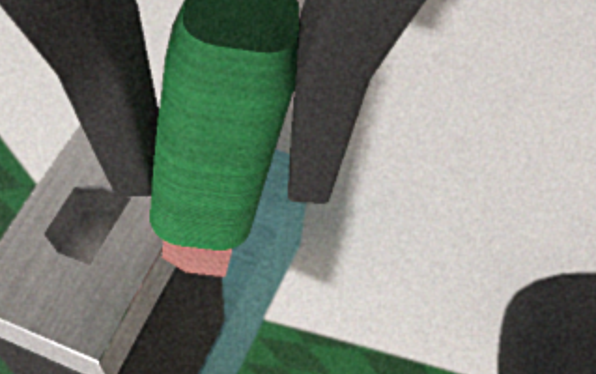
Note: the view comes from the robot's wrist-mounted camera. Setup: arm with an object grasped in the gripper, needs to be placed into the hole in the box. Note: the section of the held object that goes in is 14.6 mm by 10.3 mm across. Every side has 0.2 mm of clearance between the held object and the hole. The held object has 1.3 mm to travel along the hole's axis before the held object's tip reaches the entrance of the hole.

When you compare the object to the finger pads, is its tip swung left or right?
Left
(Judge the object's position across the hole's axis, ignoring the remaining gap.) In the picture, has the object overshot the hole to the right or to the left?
It has overshot to the right.
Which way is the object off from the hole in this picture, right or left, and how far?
Right, 17.4 mm
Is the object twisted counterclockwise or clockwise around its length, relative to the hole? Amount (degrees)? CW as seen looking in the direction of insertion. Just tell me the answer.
Counterclockwise, 21°
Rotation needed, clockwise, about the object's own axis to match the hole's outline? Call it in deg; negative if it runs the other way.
21
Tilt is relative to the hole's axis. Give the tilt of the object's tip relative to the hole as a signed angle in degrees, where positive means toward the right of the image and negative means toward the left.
-9°
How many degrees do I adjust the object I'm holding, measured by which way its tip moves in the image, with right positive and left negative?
9°
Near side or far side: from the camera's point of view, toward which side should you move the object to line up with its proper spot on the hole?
Far side
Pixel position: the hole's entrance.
(85, 219)
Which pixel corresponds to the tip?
(196, 235)
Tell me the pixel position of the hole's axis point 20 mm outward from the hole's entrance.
(59, 147)
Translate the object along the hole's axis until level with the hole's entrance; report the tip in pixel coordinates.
(197, 240)
